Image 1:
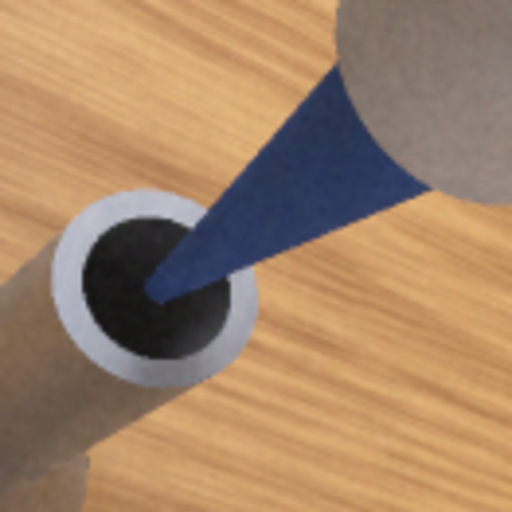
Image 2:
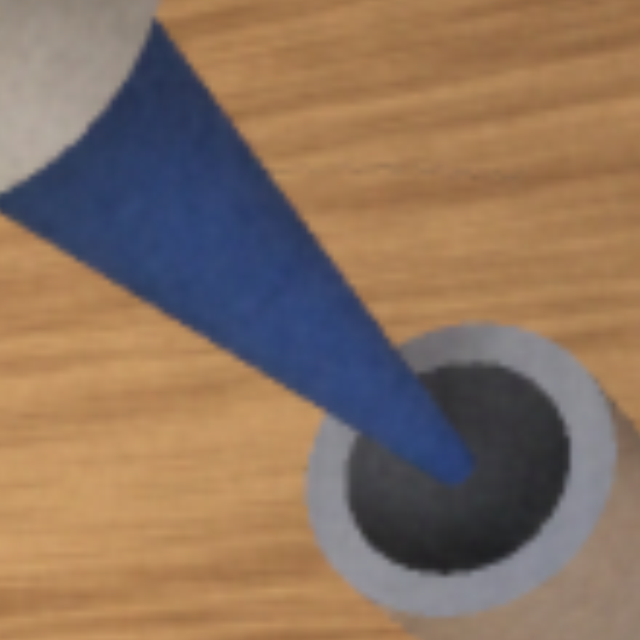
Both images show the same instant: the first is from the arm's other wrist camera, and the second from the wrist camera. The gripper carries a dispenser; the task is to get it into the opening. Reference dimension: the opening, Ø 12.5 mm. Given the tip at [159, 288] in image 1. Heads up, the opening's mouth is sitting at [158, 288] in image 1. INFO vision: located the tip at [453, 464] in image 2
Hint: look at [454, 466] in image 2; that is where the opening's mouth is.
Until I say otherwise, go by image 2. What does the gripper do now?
It's lined up and straight, so guide it straight in.
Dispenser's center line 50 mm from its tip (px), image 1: [454, 77]
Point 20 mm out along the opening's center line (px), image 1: [252, 219]
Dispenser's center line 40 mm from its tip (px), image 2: [105, 145]
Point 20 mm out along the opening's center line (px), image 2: [305, 321]
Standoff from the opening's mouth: 0.2 mm
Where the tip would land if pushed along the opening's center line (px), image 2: [454, 465]
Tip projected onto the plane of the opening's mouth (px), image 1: [158, 289]
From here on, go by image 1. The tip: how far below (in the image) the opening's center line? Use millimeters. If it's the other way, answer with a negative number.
0.1
